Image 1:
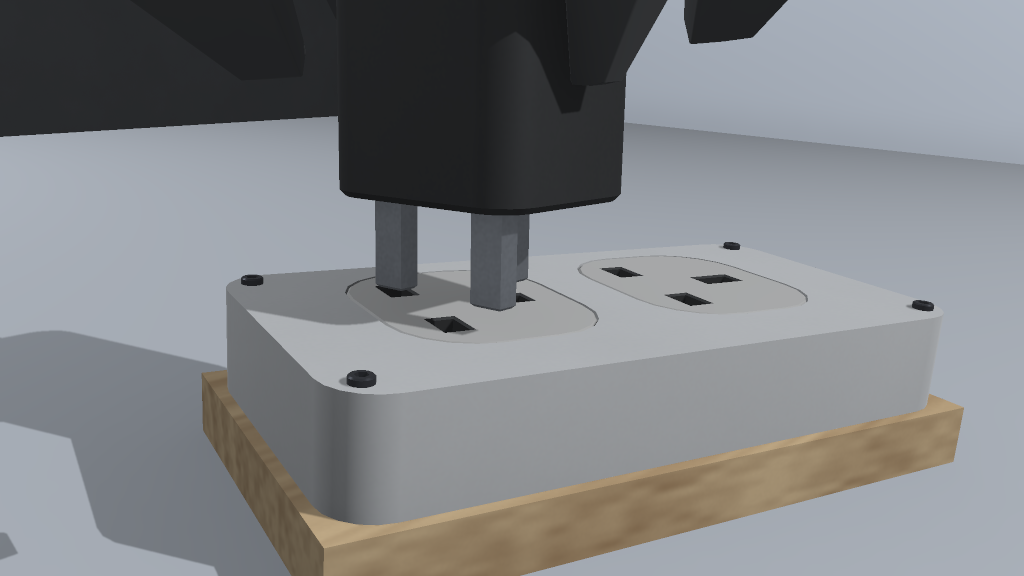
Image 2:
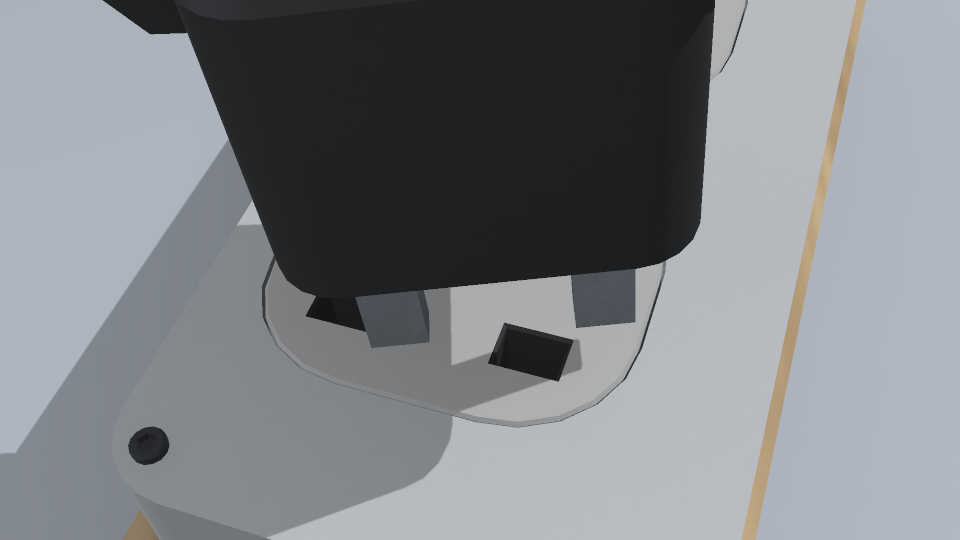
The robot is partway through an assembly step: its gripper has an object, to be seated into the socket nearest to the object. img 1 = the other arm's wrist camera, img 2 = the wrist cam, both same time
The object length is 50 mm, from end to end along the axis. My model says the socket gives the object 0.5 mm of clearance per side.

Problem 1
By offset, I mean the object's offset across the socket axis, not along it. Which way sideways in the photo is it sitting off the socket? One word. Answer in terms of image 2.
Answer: right
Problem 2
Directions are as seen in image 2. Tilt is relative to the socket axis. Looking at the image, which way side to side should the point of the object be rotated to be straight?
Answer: Left
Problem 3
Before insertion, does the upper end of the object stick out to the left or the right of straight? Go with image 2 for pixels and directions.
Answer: left
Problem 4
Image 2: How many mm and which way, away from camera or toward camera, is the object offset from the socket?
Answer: 2 mm toward the camera.
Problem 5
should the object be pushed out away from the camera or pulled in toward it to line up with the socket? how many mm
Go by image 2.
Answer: pushed out away from the camera, 2 mm
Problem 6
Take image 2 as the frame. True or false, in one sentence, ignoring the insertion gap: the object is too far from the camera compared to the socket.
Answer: False, it is not too far from the camera.
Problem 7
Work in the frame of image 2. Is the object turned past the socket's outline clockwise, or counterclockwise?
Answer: counterclockwise
